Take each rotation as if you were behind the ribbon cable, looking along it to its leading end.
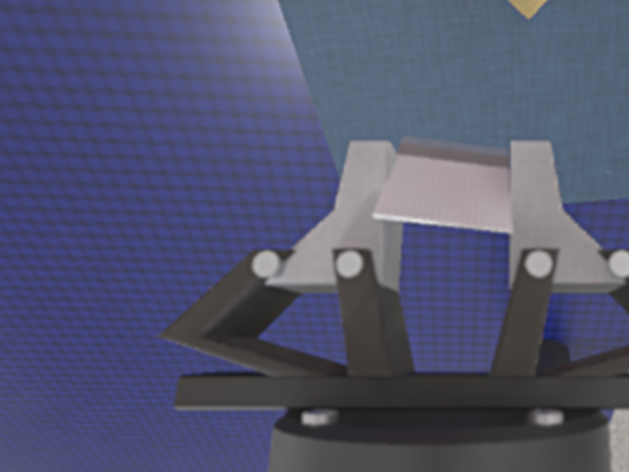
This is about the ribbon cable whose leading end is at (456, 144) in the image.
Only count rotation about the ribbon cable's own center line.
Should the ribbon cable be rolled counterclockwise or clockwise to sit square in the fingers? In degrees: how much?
9 deg counterclockwise
